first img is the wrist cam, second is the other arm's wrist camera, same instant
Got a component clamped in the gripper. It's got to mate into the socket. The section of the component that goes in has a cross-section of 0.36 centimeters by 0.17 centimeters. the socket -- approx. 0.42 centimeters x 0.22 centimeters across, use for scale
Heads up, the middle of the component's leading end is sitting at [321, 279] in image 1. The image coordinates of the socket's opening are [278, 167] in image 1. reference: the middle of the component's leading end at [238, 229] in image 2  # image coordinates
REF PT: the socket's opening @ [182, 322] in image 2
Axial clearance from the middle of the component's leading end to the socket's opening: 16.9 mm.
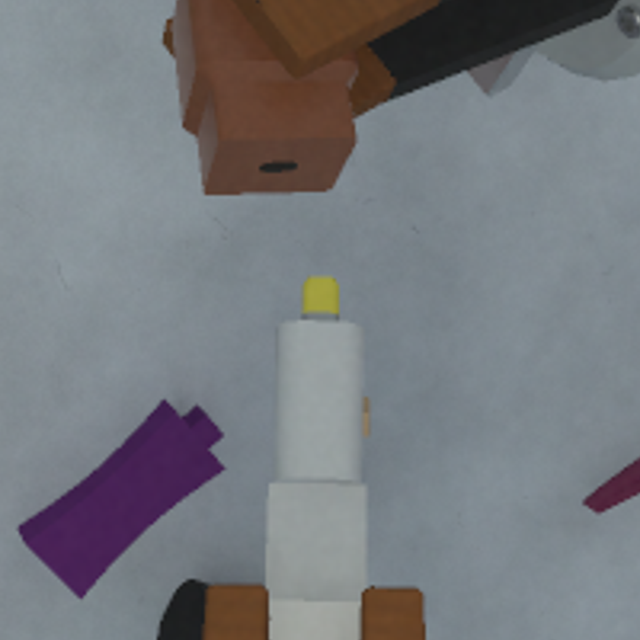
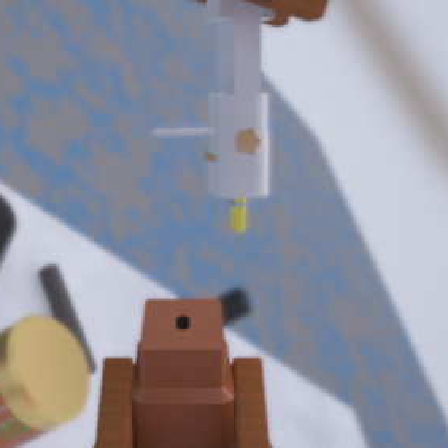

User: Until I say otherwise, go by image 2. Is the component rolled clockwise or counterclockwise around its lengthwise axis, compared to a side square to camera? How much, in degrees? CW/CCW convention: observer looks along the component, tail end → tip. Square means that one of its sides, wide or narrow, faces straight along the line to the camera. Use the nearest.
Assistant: Can't tell exactly from this view: probably between 0 degrees and 30 degrees counterclockwise. A closer look or another angle would help.
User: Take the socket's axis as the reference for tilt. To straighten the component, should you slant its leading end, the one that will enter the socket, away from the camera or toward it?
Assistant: away
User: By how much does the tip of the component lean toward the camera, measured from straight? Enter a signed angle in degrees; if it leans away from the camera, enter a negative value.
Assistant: 9°
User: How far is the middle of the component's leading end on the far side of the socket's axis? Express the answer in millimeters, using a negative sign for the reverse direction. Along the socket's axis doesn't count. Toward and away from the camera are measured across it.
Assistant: 0
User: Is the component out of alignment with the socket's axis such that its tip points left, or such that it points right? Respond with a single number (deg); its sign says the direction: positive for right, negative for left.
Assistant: 1
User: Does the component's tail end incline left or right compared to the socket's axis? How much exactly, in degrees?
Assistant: Left, 1 degree
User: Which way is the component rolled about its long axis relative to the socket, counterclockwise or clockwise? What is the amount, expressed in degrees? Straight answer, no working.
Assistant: Counterclockwise, 12 degrees
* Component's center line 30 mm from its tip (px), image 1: [315, 591]
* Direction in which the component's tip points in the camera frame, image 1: [0.02, -0.91, 0.42]
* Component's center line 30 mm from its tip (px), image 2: [238, 30]
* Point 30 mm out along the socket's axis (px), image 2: [182, 146]
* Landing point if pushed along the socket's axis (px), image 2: [235, 324]
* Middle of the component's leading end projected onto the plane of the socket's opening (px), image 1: [298, 129]
